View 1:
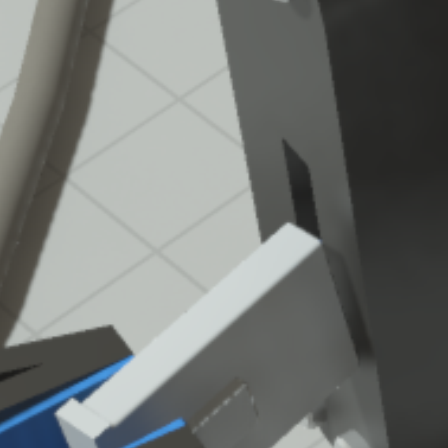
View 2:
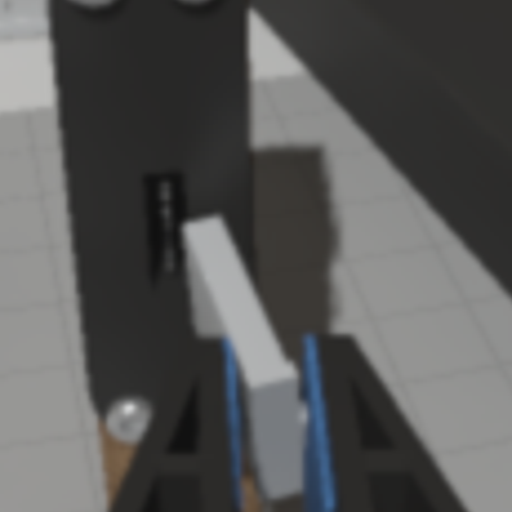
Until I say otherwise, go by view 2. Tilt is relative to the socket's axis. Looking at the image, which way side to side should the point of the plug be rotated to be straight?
Right
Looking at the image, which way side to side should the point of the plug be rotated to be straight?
Right
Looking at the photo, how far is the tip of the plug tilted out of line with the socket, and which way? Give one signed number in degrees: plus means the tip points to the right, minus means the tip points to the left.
-14°
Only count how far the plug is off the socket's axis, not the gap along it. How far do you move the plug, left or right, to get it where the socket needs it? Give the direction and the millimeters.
5 mm left
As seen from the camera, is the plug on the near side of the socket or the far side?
far
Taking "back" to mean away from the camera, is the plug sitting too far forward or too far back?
too far back
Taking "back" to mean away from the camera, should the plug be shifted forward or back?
forward
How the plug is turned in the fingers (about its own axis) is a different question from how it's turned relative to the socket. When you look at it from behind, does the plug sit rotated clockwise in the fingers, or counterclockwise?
counterclockwise
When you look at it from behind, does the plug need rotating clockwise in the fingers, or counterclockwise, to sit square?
clockwise
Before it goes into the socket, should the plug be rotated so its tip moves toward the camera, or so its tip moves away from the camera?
It should be rotated so its tip moves away from the camera.
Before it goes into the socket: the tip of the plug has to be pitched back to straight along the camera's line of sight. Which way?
Away from the lens
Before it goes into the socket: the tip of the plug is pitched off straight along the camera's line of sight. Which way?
Toward the lens
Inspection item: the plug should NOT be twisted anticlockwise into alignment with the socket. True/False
True
